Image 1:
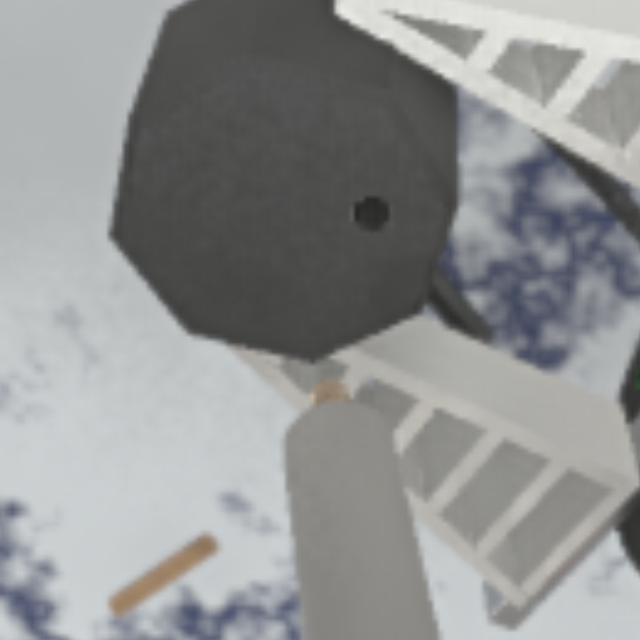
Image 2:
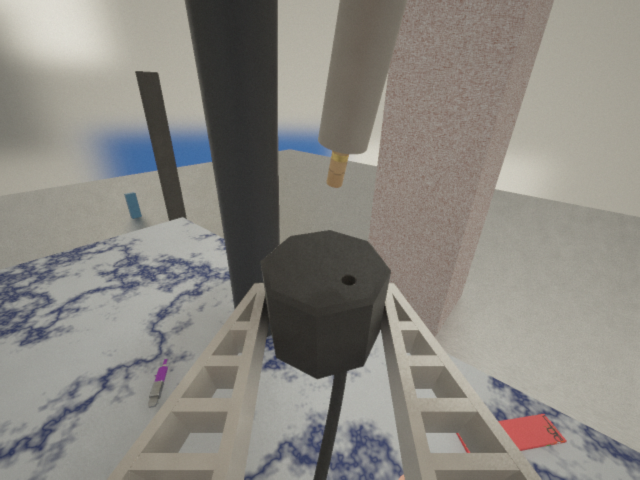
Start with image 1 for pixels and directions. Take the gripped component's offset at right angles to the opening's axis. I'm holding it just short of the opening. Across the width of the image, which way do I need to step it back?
To the right.

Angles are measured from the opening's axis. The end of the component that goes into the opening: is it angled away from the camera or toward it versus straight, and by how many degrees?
Away from the camera, 6.2°

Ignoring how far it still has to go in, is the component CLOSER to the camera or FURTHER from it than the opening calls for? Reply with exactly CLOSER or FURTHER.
FURTHER

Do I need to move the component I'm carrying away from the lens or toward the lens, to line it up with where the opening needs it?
I need to move it toward the lens.

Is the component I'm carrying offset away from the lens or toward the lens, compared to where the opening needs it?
It's offset away from the lens.

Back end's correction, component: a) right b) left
b
